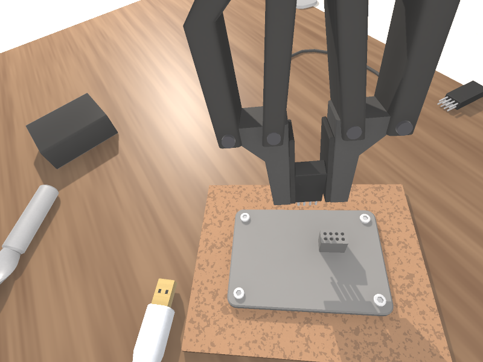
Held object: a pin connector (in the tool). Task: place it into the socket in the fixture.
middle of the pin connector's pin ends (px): (306, 202)

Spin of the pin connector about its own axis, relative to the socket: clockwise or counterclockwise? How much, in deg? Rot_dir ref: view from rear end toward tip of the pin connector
counterclockwise, 3°

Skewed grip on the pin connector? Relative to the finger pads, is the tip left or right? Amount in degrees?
right, 1°
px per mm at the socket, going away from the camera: 2.0
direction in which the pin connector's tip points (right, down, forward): [0.15, 0.48, 0.87]

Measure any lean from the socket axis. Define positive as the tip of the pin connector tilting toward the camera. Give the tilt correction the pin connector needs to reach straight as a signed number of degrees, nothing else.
7

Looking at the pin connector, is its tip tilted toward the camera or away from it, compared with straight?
away
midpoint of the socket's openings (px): (334, 236)
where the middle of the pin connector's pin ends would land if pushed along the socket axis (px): (305, 212)

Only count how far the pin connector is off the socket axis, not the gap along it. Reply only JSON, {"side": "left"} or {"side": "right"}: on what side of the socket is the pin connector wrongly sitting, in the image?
{"side": "left"}

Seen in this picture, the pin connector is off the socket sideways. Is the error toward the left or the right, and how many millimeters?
Toward the left, 14.5 mm
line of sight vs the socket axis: 26°

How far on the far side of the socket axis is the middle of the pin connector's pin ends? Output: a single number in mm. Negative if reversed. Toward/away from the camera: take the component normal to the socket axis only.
8.8

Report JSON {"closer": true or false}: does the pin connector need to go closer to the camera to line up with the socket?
{"closer": true}
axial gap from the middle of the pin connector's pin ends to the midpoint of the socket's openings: 9.8 mm
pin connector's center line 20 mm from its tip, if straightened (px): (309, 176)
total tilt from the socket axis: 7°
